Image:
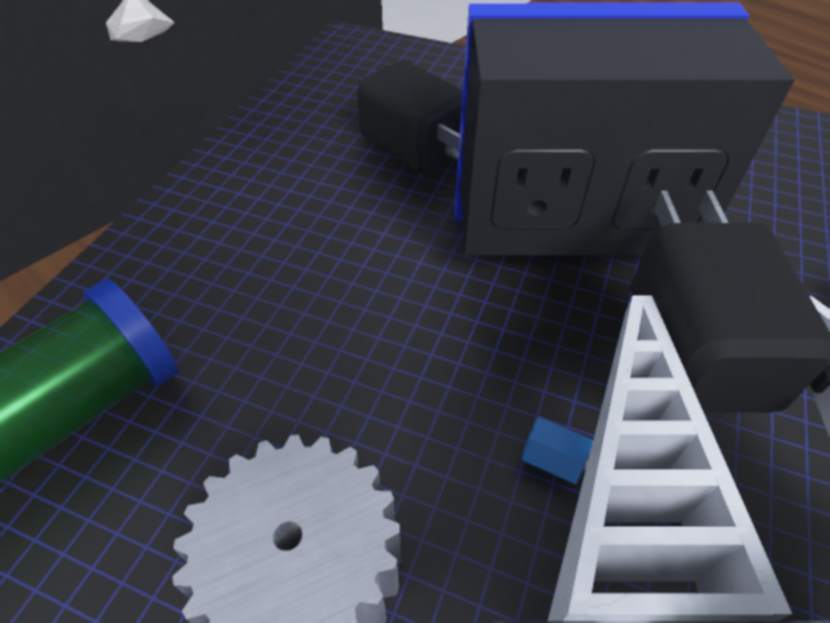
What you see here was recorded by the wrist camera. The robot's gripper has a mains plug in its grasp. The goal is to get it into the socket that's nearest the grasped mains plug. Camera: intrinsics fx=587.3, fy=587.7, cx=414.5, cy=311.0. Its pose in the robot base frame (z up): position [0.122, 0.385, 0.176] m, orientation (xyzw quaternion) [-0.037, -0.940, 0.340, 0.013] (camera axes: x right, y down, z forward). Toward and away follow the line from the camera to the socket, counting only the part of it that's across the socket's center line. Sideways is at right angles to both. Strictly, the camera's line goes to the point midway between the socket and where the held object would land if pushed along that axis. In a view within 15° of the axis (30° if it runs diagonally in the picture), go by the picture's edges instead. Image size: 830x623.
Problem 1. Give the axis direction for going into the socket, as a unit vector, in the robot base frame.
[-0.08, -1.00, 0.00]
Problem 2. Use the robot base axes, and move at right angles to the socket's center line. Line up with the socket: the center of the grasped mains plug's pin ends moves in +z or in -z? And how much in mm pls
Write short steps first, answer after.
Move right ≈ 0.0 mm, along [-0.83, 0.07, 0.56]
Move away from the camera ≈ 0.0 mm, along [-0.56, 0.04, -0.83]
z: 0.0 × 0.56 + 0.0 × -0.83 = 0.0 mm
Final answer: 0.0 mm
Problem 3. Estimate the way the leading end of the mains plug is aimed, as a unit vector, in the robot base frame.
[-0.08, -1.00, 0.00]
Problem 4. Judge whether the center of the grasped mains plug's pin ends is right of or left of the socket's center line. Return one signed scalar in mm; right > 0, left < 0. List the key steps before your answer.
Leading end at (676, 212), socket at (667, 192)
Gap along the axis ≈ 9.0 mm
Pushed straight in, it lands at (667, 192)
Its miss has a component of 0.1 px right
Scale that way ≈ 3.69 px/mm
Offset = 0.1 / 3.69 = 0.0 mm
Final answer: 0.0
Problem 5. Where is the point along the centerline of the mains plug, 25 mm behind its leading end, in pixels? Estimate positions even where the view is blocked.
(703, 275)
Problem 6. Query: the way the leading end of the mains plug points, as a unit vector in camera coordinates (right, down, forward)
[0.00, -0.77, 0.64]
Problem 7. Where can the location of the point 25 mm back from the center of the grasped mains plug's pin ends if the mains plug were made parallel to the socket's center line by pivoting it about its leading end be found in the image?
(703, 275)
